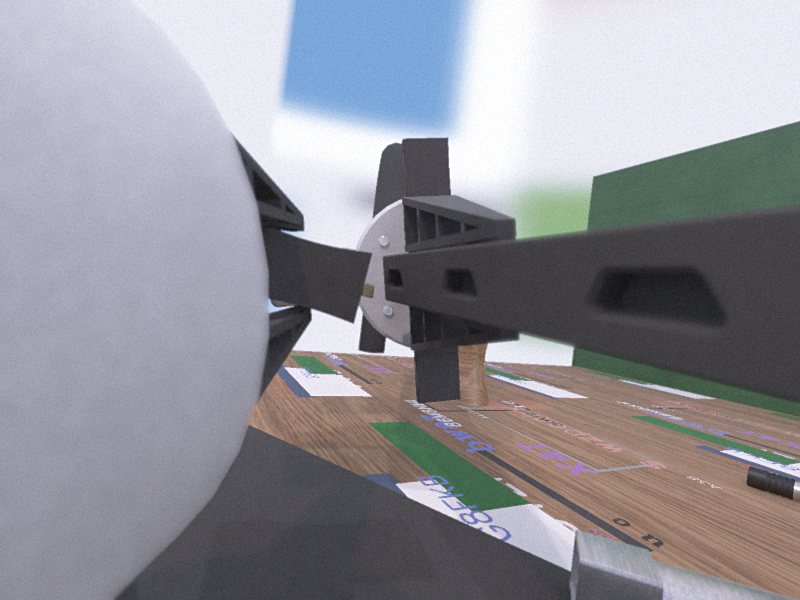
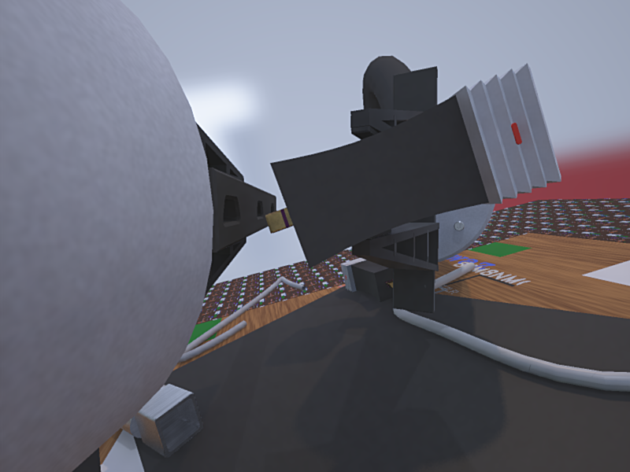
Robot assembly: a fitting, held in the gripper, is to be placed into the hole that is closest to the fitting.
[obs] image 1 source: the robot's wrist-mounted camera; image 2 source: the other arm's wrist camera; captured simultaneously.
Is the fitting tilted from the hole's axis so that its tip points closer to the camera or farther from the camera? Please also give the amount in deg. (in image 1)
Farther, 1°
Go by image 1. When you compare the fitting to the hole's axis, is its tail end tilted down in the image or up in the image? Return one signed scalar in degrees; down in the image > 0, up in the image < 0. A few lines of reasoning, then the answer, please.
Tip at (368,290)
30 mm back along its center line: (290,270)
If it were straight, that would be at (288,297)
The difference has a component of 27.0 px up in the image
At about 2.78 px/mm, that's 27.0 / 2.78 = 9.7 mm
Its tail end leans asin(9.7 / 30) = 19° that way, so its tip points down in the image
Answer: -19
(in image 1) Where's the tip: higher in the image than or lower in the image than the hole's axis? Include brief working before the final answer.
Tip at (368,290), hole at (394,279)
Gap along the axis ≈ 10.4 mm
Pushed straight in, it lands at (394,288)
Its miss has a component of 9.3 px down in the image
Scale that way ≈ 2.55 px/mm
Offset = 9.3 / 2.55 = 3.6 mm
Answer: Lower
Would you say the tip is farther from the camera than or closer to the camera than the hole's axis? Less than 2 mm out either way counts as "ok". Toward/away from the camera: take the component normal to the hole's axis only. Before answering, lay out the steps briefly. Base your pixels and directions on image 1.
Image 1: tip at (368,290), hole at (394,279)
Image 2: tip at (270,223), hole at (232,210)
Let g be the gap along the axis, d the offset away from image 1's camera, and s the offset downward in image 1
s ≈ 3.7 mm
In image 1 it looks 10.1 mm out along the axis: 0.95 g + 0.3 d = 10.1
In image 2 it looks 10.0 mm out along the axis: 0.98 g - 0.22 d + 0.01 s = 10.0
Solving: g = 10.4 mm, d = 0.9 mm
Answer: ok
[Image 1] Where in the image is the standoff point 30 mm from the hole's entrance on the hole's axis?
(316,285)
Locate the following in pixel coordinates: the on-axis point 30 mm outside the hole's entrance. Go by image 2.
(341,208)
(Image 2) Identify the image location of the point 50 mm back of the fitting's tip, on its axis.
(441,160)
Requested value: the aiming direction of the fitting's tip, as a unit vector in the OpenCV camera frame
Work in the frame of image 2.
[-0.94, 0.35, -0.01]
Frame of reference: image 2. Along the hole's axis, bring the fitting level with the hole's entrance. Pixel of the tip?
(232,224)
